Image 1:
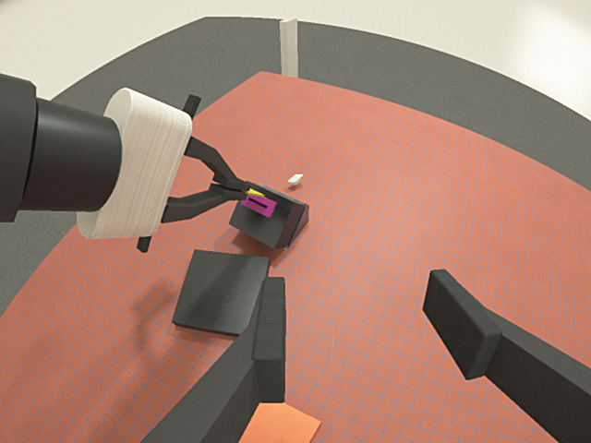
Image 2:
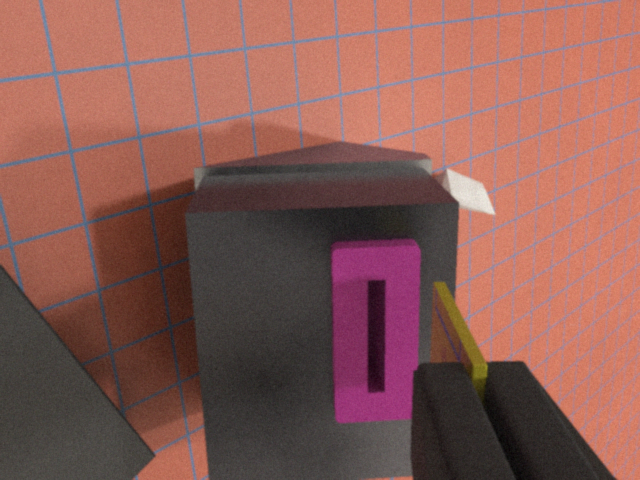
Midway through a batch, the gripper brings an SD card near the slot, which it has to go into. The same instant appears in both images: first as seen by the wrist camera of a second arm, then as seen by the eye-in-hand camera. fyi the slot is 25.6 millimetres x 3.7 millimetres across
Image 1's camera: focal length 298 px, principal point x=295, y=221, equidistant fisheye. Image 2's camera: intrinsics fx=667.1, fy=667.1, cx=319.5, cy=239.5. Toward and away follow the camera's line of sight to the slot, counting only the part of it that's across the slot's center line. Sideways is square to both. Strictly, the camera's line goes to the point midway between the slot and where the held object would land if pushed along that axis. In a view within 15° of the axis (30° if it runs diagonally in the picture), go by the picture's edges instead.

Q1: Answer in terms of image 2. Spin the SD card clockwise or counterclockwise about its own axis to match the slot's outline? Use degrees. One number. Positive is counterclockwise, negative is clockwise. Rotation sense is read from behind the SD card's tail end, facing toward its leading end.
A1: 1
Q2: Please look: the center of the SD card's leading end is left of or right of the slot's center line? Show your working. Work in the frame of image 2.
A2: Leading end at x=436, y=339, slot at x=376, y=337
Gap along the axis ≈ 8.2 mm
Pushed straight in, it lands at x=427, y=321
Its miss has a component of 53.3 px right
Scale that way ≈ 4.86 px/mm
Offset = 53.3 / 4.86 = 11.0 mm
Answer: Right
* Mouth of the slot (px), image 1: x=257, y=203
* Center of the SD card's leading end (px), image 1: x=255, y=192
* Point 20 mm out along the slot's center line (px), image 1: x=248, y=200
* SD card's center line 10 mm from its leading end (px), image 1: x=250, y=191
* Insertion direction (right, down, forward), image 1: [0.34, 0.05, 0.94]
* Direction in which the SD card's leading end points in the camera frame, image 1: [0.36, 0.00, 0.93]
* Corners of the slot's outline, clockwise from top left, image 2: x=367, y=280, x=385, y=279, x=384, y=392, x=367, y=393
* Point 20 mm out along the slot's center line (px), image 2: x=392, y=387
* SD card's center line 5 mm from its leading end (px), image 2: x=441, y=351
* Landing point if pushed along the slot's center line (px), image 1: x=259, y=193
